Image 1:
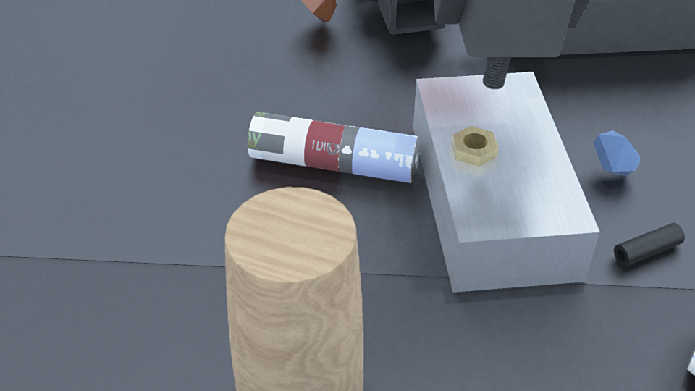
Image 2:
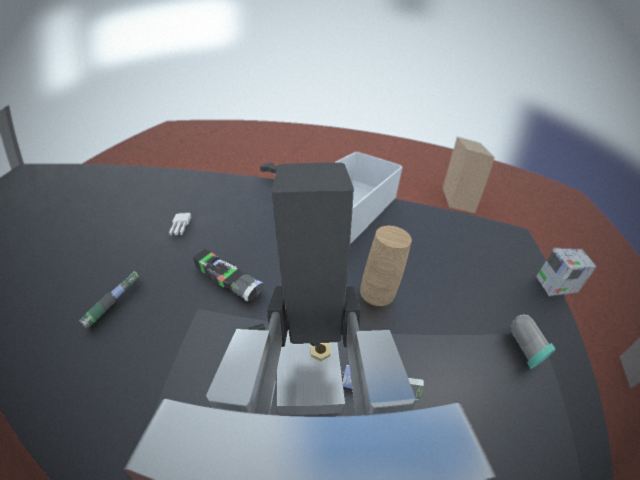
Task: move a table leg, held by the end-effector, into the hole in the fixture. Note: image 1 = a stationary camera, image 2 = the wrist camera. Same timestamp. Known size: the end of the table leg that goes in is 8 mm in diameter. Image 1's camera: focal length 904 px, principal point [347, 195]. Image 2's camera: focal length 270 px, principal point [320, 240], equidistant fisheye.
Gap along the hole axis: 21.2 mm
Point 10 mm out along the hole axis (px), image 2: [321, 342]

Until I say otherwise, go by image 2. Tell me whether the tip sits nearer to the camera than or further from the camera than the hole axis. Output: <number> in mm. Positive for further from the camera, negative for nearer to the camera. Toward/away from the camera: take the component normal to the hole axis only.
-6.8

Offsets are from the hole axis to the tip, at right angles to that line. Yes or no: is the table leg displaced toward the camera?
Yes
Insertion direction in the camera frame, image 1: [0.00, 0.72, 0.70]
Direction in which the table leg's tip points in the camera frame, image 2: [0.00, 0.81, 0.59]

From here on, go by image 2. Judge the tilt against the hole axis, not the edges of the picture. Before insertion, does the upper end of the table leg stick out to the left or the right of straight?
left

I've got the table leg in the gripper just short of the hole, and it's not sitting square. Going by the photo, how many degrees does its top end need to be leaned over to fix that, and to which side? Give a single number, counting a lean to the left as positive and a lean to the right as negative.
-3°
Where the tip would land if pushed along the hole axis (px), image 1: [486, 129]
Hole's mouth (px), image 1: [475, 141]
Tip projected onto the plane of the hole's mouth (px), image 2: [314, 355]
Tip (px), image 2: [315, 342]
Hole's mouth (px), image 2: [320, 348]
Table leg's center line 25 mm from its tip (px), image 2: [314, 320]
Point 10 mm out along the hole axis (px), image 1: [478, 119]

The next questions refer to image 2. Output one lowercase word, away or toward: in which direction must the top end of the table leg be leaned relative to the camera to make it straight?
toward

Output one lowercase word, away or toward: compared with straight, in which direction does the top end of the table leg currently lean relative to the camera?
away
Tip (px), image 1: [493, 82]
